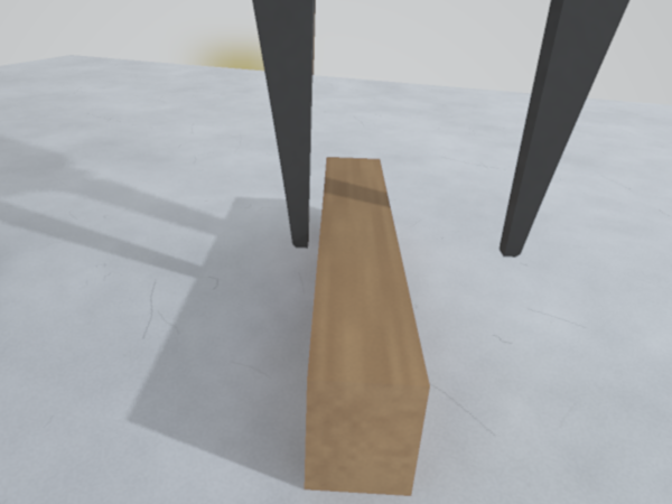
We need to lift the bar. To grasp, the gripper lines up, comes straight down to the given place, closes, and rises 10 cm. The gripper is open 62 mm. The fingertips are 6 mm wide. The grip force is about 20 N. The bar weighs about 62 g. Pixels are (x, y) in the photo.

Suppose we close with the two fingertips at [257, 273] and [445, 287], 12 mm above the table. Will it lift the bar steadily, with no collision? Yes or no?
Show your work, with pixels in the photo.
Way in: clear.
The fingers overlap it by 20 mm from their tips.
Width at the pads: 23 mm
Once gripped, the pads press on it head-on.
Weight: about 62 g
Center of mass: [354, 269], 1 mm horizontally from the middle of where it's gripped
The pads can hold that.
Answer: Yes
